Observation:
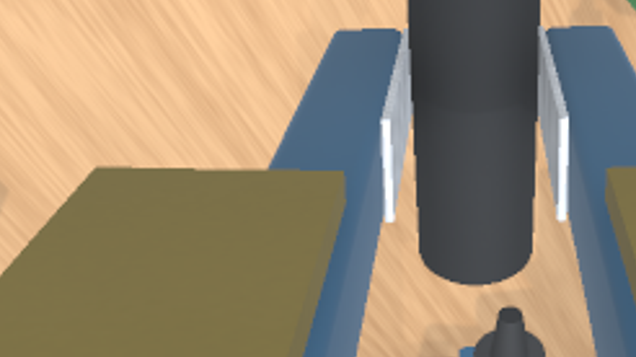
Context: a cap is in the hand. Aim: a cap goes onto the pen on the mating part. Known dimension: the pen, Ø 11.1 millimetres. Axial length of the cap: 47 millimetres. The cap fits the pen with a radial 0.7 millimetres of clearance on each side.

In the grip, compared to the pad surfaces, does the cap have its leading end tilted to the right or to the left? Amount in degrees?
0°

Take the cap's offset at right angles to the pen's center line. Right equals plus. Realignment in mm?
5 mm

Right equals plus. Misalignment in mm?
-5 mm

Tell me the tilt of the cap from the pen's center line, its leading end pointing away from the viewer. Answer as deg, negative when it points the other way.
0

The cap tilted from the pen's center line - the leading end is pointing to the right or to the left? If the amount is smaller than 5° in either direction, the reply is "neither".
neither

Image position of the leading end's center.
(475, 248)

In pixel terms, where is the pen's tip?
(510, 314)

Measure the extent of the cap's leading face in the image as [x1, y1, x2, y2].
[419, 212, 532, 286]

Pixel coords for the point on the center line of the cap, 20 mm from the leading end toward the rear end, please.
(474, 120)

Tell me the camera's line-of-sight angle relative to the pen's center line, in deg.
45°

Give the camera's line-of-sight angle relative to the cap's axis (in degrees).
48°

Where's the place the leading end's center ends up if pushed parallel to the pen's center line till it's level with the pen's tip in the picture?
(476, 310)

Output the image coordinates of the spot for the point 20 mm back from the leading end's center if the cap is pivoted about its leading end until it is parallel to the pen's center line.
(474, 120)
